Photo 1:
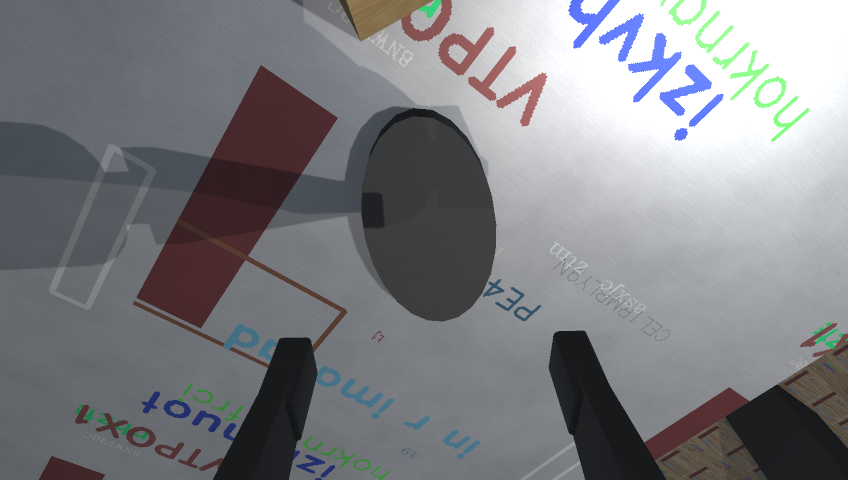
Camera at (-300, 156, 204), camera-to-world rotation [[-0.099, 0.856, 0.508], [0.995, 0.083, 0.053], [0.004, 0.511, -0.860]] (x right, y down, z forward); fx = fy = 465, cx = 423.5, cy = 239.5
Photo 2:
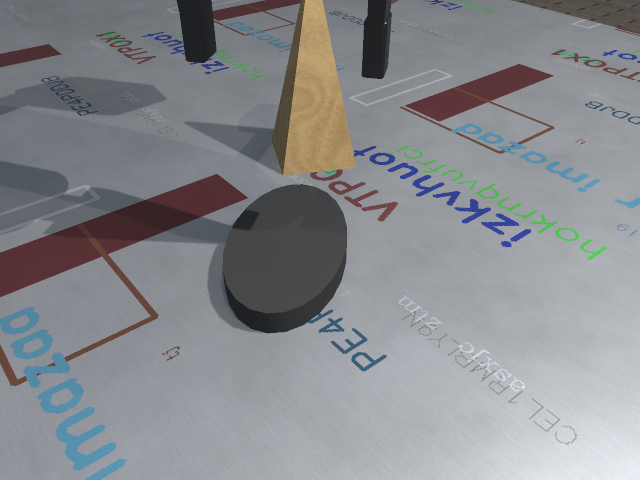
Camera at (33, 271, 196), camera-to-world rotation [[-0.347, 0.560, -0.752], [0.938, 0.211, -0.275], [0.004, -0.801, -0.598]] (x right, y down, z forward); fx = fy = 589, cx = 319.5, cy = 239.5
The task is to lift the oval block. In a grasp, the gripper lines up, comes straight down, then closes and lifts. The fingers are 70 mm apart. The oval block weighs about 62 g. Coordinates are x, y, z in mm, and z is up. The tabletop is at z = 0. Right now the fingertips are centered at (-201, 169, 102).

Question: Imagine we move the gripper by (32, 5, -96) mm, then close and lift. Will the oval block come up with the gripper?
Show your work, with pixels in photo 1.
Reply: Open fingertips: (362, 266) and (499, 262)
Their height above the table: 6 mm
Way in: clear.
The fingers overlap it by 7 mm from their tips.
Width at the pads: 58 mm
Once gripped, the pads press on it about 10° from head-on.
Weight: about 62 g
Center of mass: (429, 225), 23 mm horizontally from the middle of where it's gripped
The pads can hold that.
Answer: Yes.

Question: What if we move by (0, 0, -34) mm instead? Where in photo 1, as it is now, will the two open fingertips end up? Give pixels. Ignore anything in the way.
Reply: (333, 288) and (528, 283)

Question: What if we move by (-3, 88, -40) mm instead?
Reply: (570, 289) and (757, 284)

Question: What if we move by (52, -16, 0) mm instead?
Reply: (272, 460) and (470, 456)

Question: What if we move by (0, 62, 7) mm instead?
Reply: (523, 387) and (765, 382)

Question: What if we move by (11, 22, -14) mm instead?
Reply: (387, 353) and (595, 348)

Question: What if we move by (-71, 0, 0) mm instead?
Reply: (308, 119) and (627, 110)

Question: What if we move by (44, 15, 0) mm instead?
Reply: (361, 451) and (563, 447)
